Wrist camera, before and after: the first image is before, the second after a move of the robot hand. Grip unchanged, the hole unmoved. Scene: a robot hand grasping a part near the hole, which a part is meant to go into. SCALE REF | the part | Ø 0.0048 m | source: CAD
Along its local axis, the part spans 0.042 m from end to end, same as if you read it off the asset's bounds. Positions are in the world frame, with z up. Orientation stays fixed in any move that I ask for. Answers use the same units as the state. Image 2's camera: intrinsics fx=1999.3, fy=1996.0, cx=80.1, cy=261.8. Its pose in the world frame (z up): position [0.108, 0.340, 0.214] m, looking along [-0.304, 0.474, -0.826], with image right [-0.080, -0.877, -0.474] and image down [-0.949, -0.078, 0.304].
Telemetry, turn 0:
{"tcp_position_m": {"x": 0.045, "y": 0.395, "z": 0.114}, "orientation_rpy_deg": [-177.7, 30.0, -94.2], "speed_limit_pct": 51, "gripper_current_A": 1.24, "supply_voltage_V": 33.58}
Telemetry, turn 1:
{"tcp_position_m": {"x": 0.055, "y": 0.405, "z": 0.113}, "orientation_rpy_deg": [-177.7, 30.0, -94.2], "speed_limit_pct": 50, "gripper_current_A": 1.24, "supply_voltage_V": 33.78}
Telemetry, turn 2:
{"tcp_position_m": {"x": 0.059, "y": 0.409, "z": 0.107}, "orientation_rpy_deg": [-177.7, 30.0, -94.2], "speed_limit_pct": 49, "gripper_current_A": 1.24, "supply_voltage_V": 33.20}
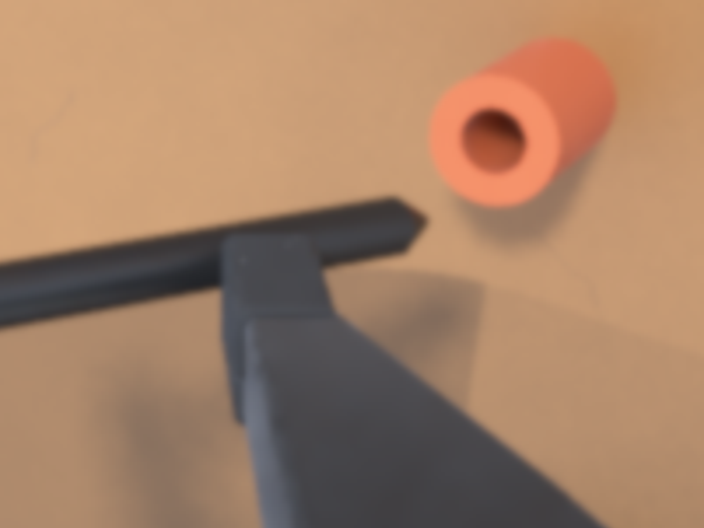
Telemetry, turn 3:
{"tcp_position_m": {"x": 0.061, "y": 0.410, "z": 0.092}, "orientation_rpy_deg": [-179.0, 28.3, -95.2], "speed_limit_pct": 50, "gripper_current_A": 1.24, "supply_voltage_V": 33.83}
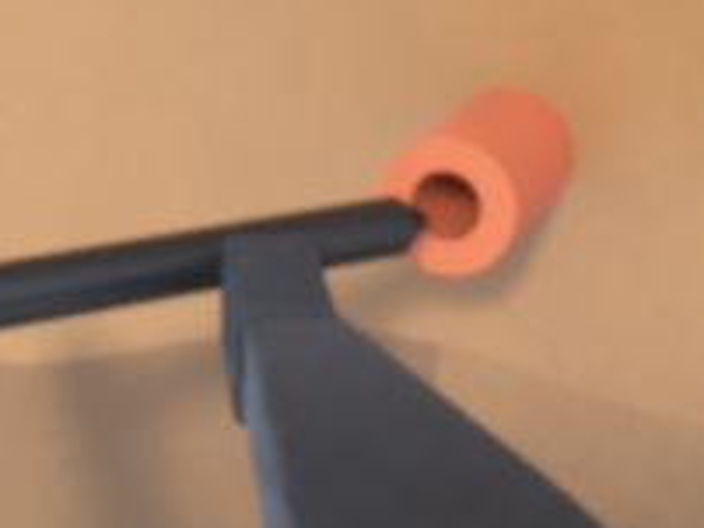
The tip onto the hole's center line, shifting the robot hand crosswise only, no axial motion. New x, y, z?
{"x": 0.062, "y": 0.409, "z": 0.092}
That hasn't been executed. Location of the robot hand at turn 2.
{"x": 0.059, "y": 0.409, "z": 0.107}
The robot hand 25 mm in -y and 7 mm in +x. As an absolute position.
{"x": 0.068, "y": 0.385, "z": 0.092}
